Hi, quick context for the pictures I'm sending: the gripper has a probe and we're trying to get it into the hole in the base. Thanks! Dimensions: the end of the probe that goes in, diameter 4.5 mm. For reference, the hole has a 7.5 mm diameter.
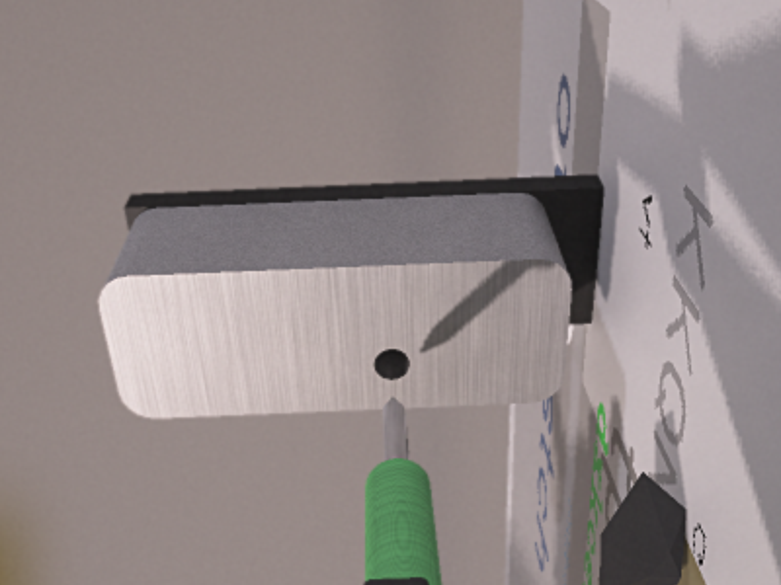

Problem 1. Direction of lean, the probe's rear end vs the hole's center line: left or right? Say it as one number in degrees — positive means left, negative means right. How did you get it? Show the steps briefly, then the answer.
Tip at (393, 398)
50 mm back along its center line: (399, 523)
If it were straight, that would be at (399, 565)
The difference has a component of 2.0 px right
At about 6.28 px/mm, that's 2.0 / 6.28 = 0.3 mm
Its rear end leans asin(0.3 / 50) = 0° that way
=> 0

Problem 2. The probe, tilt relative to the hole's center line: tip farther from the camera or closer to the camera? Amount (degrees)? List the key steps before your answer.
If it were straight, the probe would be seen about 33° from end-on
It's seen about 23° from end-on
Its rear end leans 33 - 23 = 10° closer to the camera, so its tip points farther from the camera
=> 10° farther

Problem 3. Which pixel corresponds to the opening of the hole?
(391, 364)

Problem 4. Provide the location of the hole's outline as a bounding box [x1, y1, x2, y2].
[374, 349, 409, 379]

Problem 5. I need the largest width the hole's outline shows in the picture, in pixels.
36

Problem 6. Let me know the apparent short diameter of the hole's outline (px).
31

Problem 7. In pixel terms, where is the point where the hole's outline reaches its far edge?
(392, 379)

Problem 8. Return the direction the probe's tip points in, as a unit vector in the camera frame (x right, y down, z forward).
[-0.02, -0.46, 0.89]

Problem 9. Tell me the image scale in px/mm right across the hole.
4.8

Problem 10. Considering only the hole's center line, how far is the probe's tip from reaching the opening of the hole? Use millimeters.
10.5 mm

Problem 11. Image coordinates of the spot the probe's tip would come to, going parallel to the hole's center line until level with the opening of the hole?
(391, 371)

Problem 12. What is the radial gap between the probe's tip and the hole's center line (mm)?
1.6
